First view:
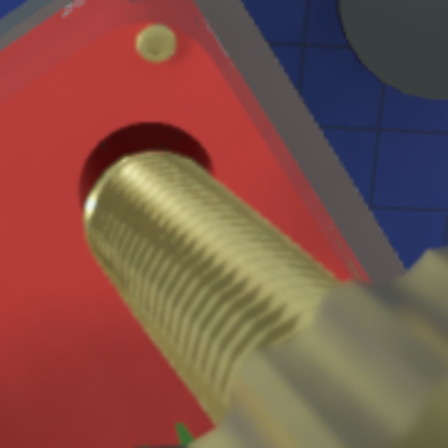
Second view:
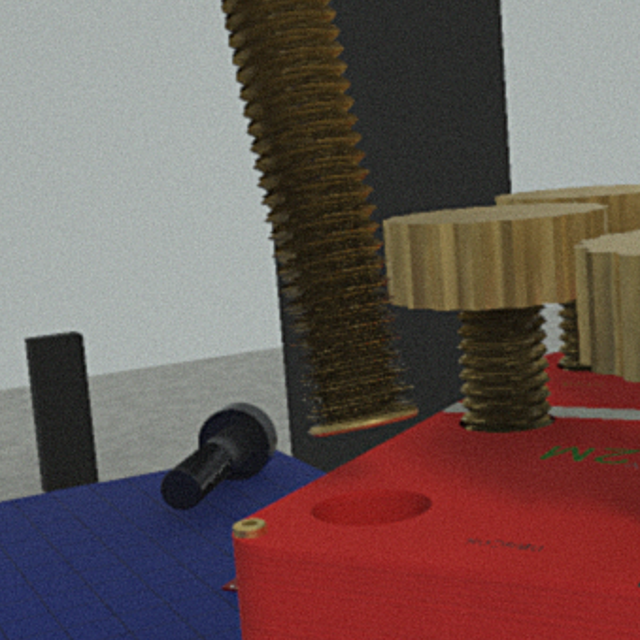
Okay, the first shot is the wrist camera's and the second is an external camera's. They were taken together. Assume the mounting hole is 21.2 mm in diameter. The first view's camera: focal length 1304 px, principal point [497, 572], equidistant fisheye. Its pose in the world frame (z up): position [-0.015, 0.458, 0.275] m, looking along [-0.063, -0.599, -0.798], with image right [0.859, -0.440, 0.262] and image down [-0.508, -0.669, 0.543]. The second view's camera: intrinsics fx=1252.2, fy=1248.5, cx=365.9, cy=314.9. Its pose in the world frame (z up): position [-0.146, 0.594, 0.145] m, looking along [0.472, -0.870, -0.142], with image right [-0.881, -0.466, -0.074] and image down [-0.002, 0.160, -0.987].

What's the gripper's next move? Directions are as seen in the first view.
Swing the gripped bolt's rear end 13 degrees to the left, pivoting on its tip. Then slide it straight in.
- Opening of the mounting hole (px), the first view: [147, 188]
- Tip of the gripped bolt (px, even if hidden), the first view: [149, 216]
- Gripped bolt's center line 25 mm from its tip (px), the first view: [199, 268]
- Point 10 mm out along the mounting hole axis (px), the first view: [149, 207]
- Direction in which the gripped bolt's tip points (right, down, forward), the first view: [-0.47, -0.49, 0.73]
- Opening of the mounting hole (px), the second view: [371, 506]
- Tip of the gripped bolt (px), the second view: [364, 426]
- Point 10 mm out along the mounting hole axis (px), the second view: [367, 451]
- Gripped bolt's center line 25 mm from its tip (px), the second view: [335, 285]
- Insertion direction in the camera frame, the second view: [0.07, 0.99, 0.14]
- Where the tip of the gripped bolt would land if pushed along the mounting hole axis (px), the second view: [370, 506]
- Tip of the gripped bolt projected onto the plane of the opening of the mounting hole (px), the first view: [147, 187]
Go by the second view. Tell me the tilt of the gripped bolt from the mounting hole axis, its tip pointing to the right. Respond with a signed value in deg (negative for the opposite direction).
+7
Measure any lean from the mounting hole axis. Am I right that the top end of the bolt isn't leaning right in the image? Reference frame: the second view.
Yes
